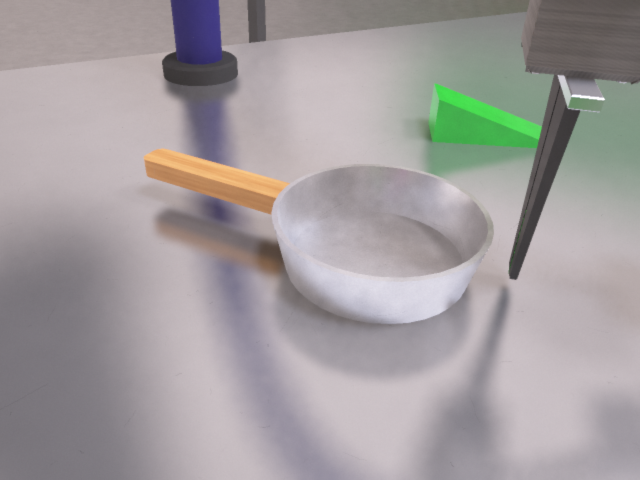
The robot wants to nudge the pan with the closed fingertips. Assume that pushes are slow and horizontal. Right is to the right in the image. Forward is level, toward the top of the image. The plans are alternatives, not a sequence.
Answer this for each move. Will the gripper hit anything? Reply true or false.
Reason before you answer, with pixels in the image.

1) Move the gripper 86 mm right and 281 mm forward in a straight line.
Path of the gripper's tip: (512, 273) to (513, 111)
Height above the table: 8 mm to 8 mm
After 208 mm, a finger hits the wedge at (512, 129).
Answer: true

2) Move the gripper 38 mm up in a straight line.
Path of the gripper's tip: (512, 273) to (527, 220)
Height above the table: 8 mm to 46 mm
Nothing is in the way.
Answer: false

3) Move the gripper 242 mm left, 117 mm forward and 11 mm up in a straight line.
Path of the gripper's tip: (512, 273) to (162, 162)
Height above the table: 8 mm to 19 mm
After 16 mm, a finger hits the pan at (492, 222).
Answer: true

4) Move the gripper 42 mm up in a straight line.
Path of the gripper's tip: (512, 273) to (529, 215)
Height above the table: 8 mm to 50 mm
Nothing is in the way.
Answer: false

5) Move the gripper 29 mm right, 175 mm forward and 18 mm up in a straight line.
Path of the gripper's tip: (512, 273) to (490, 133)
Height above the table: 8 mm to 26 mm
Nothing is in the way.
Answer: false
